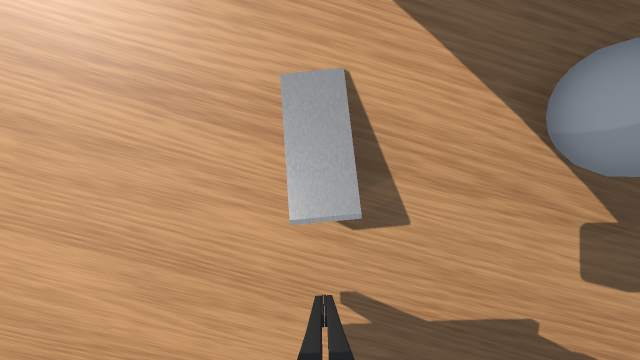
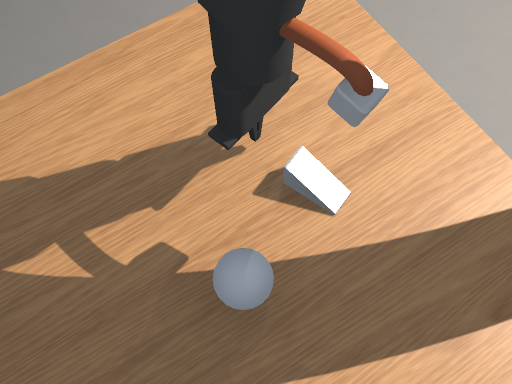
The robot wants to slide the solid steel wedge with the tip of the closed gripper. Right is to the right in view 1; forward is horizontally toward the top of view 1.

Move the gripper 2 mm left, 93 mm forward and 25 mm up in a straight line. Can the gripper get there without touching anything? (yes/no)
no
